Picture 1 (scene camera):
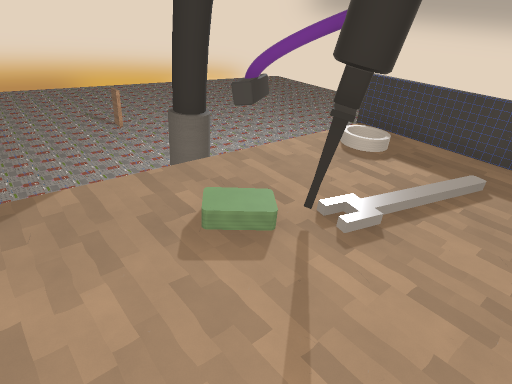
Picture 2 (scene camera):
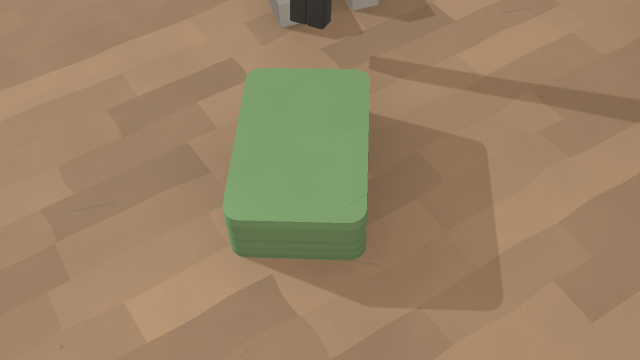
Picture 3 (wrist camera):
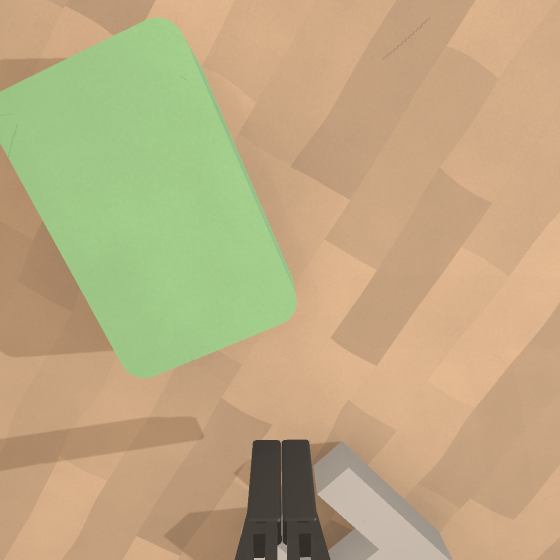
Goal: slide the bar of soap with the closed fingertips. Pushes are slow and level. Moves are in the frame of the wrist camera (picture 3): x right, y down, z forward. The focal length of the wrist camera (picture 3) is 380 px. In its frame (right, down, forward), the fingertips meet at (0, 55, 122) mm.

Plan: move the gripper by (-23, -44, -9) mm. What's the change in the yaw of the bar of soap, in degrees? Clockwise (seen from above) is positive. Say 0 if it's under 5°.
0
